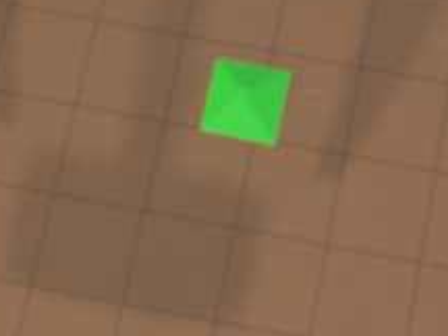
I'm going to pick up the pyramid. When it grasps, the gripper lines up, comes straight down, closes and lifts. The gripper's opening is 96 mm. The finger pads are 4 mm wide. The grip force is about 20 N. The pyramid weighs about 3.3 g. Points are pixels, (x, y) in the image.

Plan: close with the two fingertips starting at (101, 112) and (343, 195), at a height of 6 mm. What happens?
The fingers miss it, and close on air.
